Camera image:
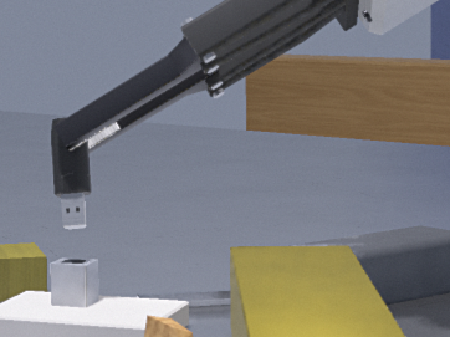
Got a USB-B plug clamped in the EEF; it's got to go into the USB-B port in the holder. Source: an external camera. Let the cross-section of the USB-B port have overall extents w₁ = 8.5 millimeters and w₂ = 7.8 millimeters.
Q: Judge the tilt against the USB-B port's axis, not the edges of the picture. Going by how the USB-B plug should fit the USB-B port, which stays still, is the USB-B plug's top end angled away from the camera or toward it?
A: The top end is angled 18 degrees away from the camera.
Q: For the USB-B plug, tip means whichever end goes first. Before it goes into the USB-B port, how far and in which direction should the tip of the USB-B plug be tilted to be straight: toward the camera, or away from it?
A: 18° away from the camera
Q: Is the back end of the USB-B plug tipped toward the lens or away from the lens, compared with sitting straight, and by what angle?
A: Away from the lens, 18°
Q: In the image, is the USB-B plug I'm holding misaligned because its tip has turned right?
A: Yes
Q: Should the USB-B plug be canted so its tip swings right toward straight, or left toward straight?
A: Left
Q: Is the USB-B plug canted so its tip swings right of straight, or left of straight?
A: Right
